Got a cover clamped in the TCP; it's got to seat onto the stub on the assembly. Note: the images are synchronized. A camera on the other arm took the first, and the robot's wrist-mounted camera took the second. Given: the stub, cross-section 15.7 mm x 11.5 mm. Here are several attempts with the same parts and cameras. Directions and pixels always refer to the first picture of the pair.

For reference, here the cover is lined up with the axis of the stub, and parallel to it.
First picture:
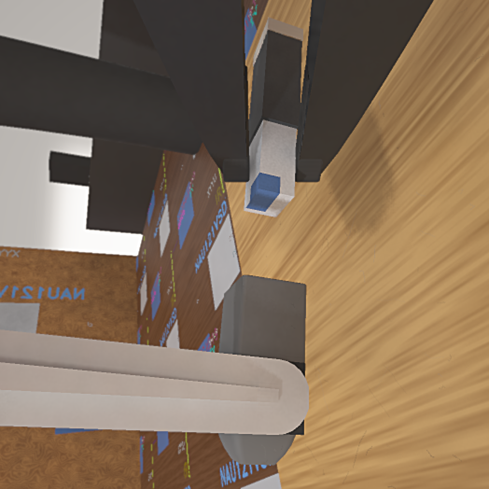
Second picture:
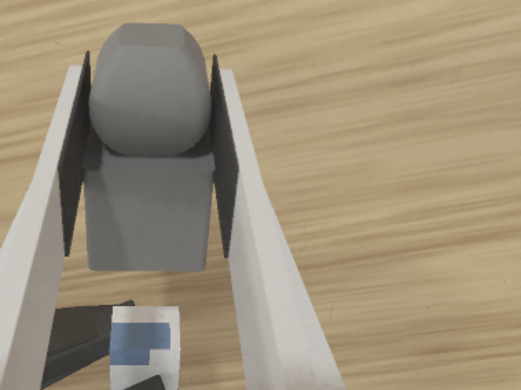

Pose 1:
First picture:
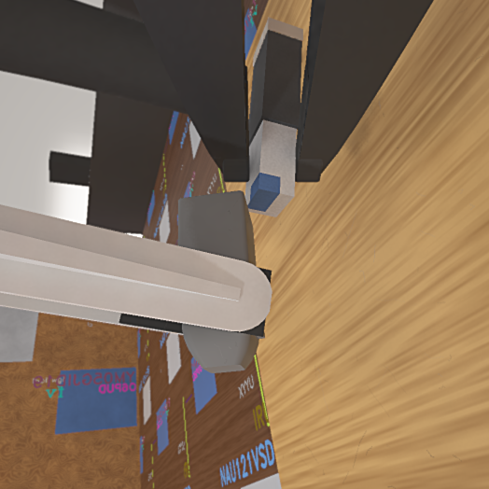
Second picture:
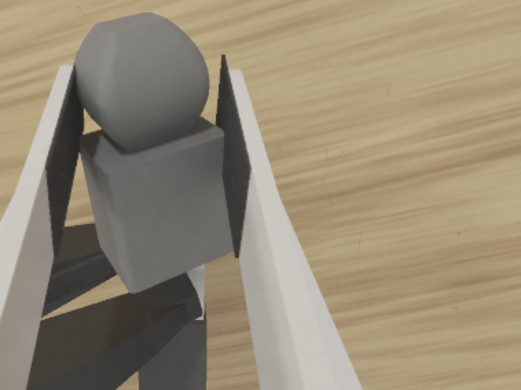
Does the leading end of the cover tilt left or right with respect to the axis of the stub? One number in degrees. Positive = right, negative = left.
-8
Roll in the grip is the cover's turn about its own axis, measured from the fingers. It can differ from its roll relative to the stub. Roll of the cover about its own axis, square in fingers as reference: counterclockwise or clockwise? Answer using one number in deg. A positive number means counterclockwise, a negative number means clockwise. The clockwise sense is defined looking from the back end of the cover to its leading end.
24
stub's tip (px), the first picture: [267, 203]
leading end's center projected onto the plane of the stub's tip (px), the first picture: [220, 193]

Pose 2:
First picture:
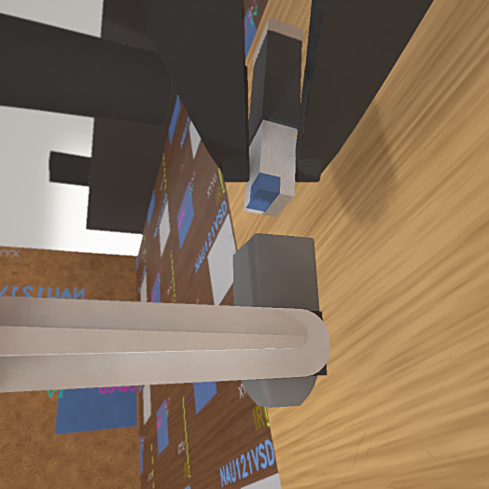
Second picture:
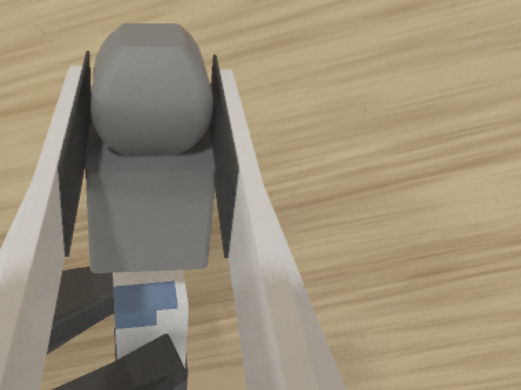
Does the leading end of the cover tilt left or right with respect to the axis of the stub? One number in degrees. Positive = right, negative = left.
-6
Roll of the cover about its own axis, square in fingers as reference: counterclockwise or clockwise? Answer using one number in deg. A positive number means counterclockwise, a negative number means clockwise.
3
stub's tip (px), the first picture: [267, 203]
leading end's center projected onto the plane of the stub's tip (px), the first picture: [273, 204]
